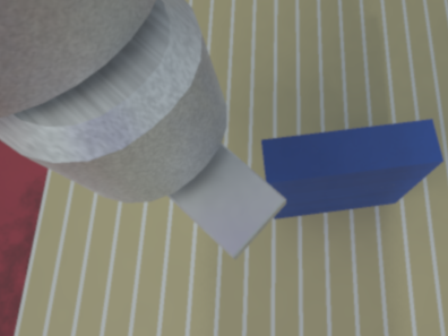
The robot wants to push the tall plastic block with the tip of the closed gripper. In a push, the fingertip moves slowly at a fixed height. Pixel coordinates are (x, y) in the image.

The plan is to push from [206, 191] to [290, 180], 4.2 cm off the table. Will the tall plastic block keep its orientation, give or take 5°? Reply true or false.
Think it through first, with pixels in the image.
In the image, it goes mostly right.
The center of mass is at [340, 177].
The push's line passes through the center of mass.
Pushing right, through the center of mass, slides it with almost no turn.
Answer: true
